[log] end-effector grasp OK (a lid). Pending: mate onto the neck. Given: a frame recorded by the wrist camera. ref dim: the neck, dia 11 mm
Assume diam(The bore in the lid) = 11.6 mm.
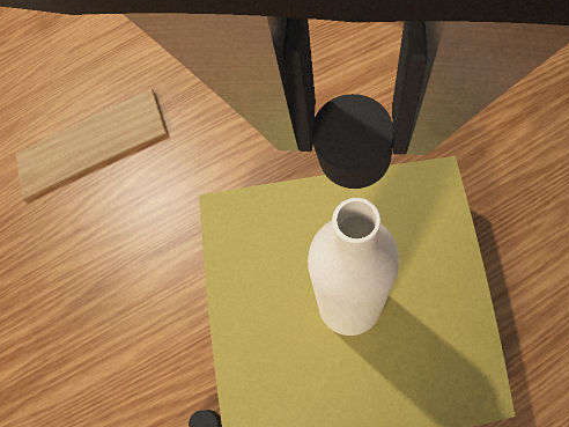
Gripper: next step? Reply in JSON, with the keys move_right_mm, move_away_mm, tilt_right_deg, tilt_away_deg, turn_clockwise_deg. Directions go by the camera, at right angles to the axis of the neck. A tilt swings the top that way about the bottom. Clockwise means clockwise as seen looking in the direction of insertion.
{"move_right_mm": 1.1, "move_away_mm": -6.8, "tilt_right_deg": 3, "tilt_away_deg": 8, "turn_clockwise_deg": 0}

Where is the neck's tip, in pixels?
(356, 219)

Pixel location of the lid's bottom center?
(355, 153)

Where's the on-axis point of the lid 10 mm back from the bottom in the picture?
(352, 135)

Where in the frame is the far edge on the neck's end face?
(357, 197)

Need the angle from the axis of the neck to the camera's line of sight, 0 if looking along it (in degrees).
20°

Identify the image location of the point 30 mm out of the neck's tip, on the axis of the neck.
(360, 161)

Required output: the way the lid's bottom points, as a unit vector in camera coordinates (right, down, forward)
[0.10, 0.22, 0.97]

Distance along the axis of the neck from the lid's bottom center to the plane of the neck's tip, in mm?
19.6 mm

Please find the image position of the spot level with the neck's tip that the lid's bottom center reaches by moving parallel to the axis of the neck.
(353, 192)

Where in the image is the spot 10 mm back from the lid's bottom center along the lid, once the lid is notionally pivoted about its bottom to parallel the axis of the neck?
(356, 128)
